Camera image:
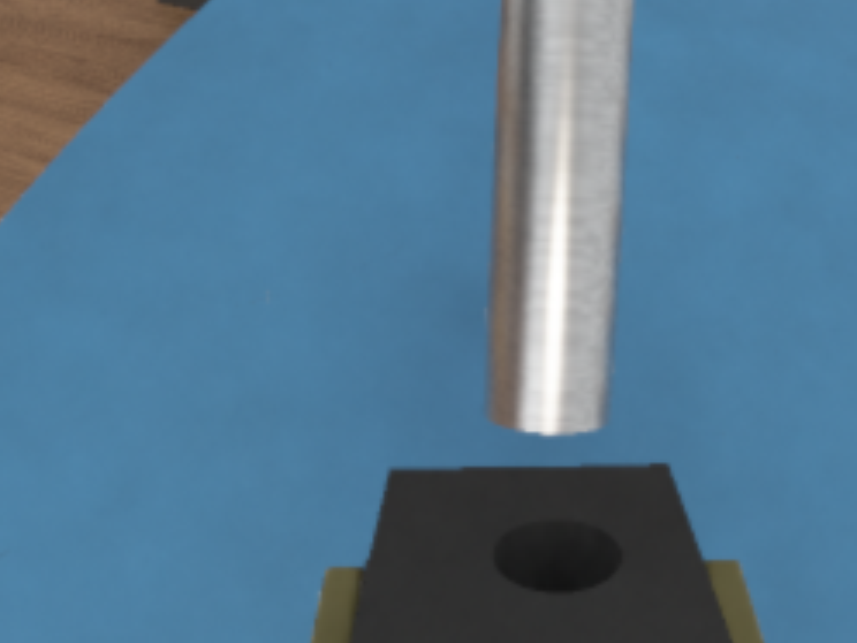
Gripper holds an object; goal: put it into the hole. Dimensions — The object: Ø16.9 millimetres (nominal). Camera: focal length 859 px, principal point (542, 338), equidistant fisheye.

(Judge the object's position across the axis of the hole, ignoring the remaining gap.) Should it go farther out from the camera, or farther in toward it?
Farther in toward the camera, 6 mm.
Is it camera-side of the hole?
No.
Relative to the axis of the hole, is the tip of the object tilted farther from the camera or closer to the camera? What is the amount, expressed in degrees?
closer, 10 degrees
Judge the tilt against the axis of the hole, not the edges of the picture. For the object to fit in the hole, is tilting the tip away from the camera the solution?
Yes
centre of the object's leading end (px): (547, 415)
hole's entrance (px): (557, 554)
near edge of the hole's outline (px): (557, 592)
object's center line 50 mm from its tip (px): (565, 29)
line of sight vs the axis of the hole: 56 degrees
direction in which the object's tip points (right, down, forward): [-0.05, 0.98, 0.18]
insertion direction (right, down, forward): [-0.01, 0.94, 0.34]
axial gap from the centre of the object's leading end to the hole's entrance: 18 mm
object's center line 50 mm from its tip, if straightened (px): (549, 22)
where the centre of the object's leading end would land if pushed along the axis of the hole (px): (546, 530)
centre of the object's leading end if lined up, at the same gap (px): (559, 435)
